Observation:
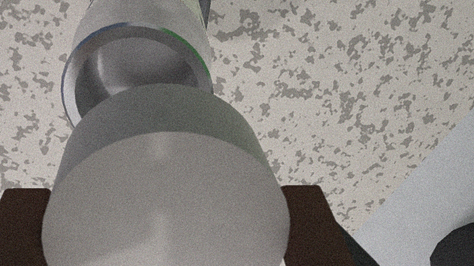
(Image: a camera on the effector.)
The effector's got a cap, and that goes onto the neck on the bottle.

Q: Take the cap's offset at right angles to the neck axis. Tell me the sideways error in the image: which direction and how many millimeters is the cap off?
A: Right, 7.9 mm
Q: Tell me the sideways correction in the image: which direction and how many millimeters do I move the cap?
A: Left, 7.9 mm
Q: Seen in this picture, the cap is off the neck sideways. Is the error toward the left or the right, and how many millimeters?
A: Toward the right, 7.9 mm
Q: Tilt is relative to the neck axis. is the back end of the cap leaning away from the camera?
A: no
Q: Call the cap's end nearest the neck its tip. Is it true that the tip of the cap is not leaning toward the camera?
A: Yes
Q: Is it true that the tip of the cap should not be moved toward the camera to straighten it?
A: No
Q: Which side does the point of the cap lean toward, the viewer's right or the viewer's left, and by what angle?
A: The viewer's left, 2°
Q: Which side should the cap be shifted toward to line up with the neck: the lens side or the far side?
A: the lens side
